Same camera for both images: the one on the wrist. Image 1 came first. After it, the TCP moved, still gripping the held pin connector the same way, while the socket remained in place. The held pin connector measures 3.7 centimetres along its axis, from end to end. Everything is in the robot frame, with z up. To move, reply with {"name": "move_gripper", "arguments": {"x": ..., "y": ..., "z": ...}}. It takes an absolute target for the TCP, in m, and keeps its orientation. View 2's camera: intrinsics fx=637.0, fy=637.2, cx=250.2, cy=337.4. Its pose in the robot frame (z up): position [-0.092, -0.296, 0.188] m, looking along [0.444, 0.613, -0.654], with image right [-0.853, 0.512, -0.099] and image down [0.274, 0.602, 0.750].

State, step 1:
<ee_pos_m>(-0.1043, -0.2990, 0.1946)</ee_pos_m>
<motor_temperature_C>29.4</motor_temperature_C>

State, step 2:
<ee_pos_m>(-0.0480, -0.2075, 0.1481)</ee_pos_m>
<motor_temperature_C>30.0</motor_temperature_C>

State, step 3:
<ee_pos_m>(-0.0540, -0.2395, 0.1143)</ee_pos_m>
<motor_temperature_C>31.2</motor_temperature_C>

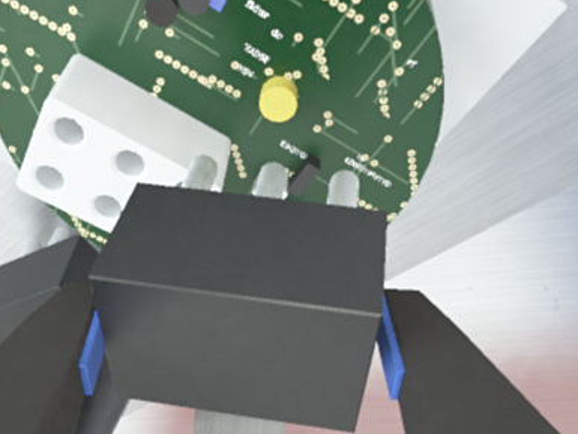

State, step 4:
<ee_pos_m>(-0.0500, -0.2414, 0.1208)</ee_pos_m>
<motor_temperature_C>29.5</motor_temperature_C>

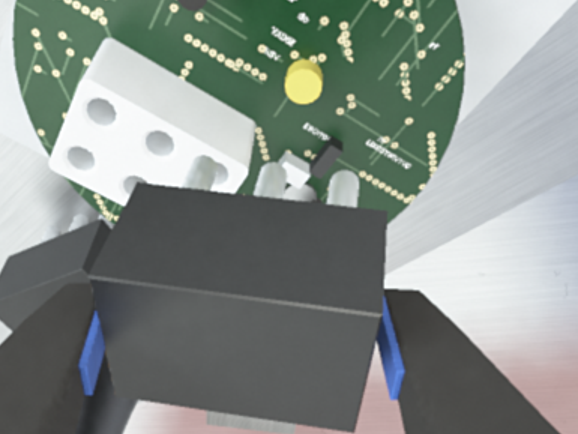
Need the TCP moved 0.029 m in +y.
{"name": "move_gripper", "arguments": {"x": -0.0500, "y": -0.2124, "z": 0.1208}}
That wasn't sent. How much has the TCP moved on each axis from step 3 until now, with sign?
(0.0040, -0.0019, 0.0065)
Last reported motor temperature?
29.5 C
